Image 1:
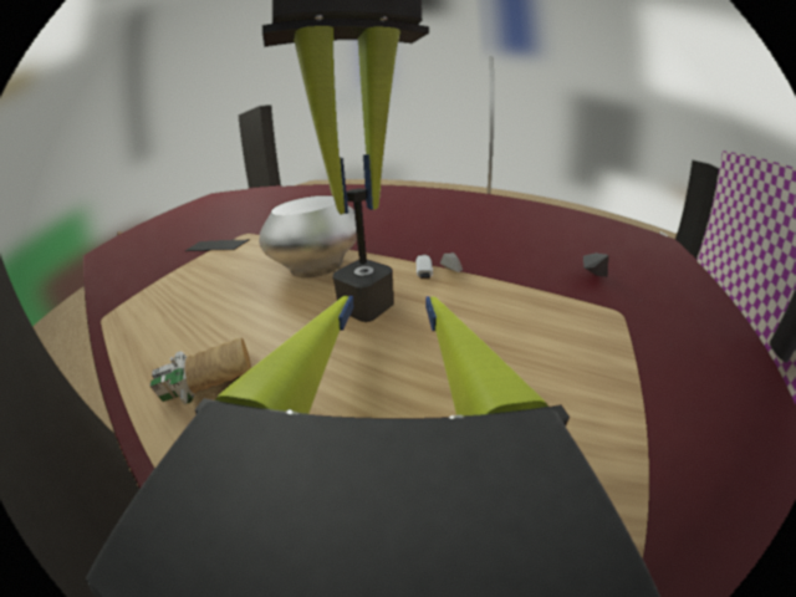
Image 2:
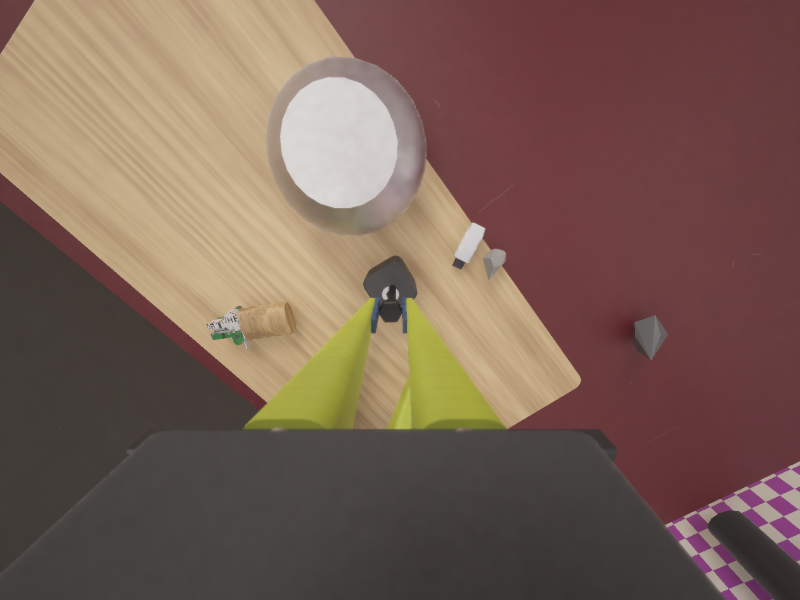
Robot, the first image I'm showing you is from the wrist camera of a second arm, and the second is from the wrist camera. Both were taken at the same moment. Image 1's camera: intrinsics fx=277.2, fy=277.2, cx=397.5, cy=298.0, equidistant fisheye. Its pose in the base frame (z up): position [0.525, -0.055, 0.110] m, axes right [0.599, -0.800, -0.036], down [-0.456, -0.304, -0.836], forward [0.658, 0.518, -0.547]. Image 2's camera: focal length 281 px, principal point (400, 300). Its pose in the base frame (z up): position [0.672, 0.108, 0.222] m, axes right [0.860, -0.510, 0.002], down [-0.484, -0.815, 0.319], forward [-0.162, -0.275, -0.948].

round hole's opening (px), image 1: (363, 270)
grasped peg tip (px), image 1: (363, 264)
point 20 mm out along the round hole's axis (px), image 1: (360, 241)
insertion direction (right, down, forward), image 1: [0.04, 0.84, 0.55]
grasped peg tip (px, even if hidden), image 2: (392, 287)
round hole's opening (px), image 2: (390, 294)
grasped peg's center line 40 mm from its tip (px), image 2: (390, 307)
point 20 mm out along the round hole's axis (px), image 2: (389, 303)
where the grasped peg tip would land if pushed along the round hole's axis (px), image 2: (392, 287)
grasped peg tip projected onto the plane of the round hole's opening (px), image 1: (363, 266)
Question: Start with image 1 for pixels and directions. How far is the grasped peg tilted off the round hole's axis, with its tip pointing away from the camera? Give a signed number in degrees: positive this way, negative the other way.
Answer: 0
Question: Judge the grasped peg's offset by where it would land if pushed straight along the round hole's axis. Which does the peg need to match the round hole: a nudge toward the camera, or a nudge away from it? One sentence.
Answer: It needs a nudge toward the camera.
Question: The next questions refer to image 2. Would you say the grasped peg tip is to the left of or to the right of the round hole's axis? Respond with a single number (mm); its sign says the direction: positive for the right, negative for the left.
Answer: +1.0
